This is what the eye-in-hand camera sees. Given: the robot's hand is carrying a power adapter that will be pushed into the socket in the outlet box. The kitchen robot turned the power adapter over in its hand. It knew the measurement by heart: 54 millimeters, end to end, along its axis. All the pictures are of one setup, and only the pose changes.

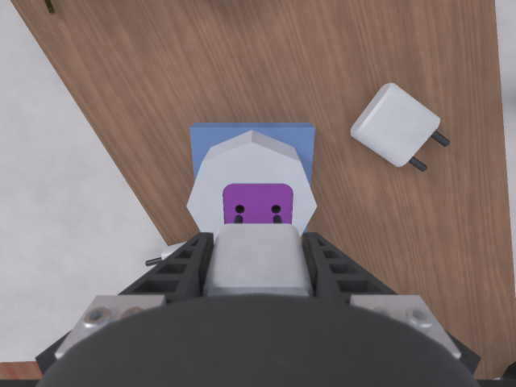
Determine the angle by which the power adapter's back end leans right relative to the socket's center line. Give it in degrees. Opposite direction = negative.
0
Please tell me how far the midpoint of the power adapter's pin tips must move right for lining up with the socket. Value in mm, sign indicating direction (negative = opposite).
0.0
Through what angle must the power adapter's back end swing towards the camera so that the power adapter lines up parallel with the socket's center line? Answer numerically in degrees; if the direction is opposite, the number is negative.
0
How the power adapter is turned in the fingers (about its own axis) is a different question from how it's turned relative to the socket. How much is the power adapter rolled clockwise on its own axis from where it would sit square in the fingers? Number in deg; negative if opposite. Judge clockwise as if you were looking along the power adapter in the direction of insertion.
0

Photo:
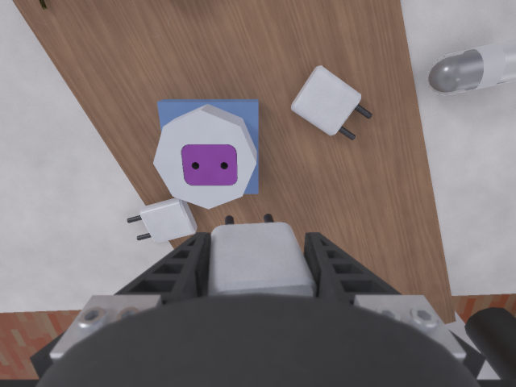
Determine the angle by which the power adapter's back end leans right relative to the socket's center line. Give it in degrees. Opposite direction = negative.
6
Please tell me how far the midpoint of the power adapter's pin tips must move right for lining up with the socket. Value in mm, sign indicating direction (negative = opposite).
-28.3
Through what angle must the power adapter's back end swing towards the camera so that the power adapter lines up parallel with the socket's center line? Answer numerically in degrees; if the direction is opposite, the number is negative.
-2
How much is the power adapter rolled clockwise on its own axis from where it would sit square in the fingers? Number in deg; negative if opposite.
1

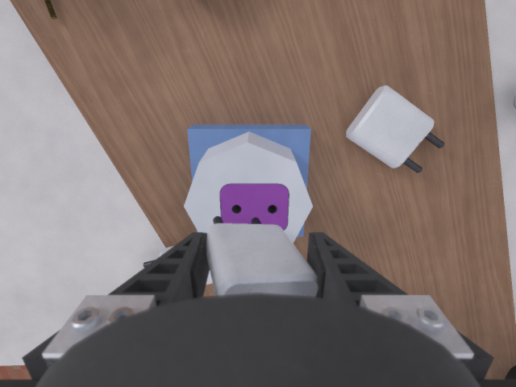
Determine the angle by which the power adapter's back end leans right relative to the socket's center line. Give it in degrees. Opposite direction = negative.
16
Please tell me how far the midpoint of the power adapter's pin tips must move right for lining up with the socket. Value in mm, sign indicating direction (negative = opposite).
8.7
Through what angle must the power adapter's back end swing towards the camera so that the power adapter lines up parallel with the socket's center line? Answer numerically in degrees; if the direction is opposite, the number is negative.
-2
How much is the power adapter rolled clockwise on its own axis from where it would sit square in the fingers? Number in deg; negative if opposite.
10

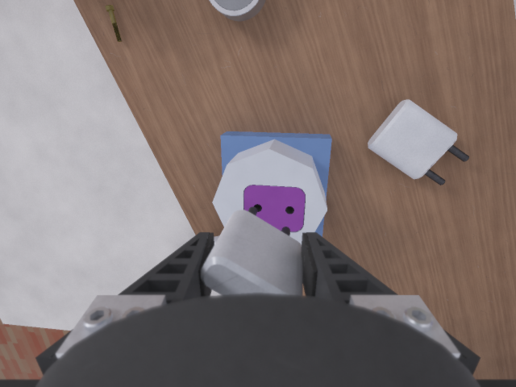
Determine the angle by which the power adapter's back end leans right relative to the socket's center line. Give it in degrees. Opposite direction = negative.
0
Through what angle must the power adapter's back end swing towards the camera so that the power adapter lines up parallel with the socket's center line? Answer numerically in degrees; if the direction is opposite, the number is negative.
0
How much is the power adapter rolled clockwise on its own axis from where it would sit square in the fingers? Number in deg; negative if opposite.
30

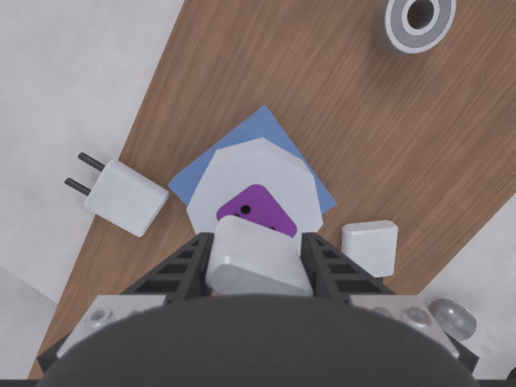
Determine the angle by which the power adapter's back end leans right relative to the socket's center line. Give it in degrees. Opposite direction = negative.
1
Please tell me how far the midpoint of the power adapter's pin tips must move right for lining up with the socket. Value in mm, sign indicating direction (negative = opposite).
1.9
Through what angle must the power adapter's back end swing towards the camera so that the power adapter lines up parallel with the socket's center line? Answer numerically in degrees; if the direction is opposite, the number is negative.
-5
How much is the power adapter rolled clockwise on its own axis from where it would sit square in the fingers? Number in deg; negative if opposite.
23
